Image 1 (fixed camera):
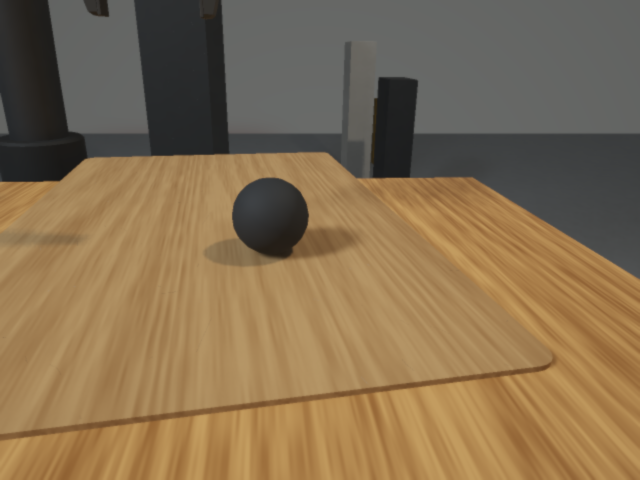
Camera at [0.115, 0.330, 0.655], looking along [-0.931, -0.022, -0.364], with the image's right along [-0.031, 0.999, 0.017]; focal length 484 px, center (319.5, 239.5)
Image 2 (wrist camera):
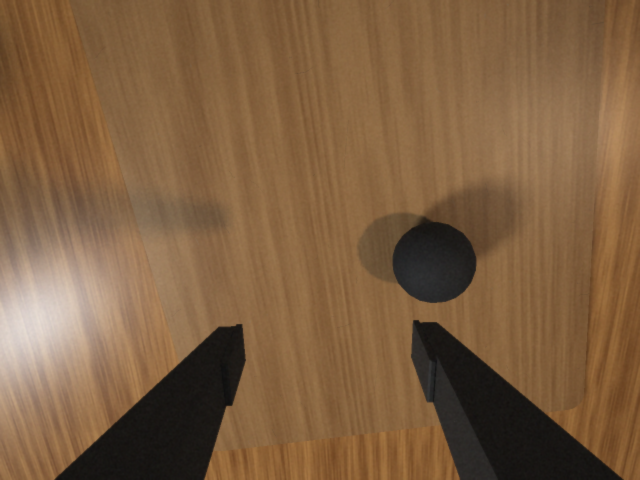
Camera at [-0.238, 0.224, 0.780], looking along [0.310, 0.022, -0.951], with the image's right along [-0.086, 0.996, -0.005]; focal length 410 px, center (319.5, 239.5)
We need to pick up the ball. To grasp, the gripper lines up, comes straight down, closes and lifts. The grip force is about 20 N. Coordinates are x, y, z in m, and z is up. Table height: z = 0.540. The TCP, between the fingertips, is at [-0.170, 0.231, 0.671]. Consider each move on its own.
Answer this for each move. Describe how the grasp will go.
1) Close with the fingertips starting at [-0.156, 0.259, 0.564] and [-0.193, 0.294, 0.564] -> A finger catches its edge, and pushes it aside.
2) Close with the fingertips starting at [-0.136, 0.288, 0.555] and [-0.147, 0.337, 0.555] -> A finger hits the ball on the way in.
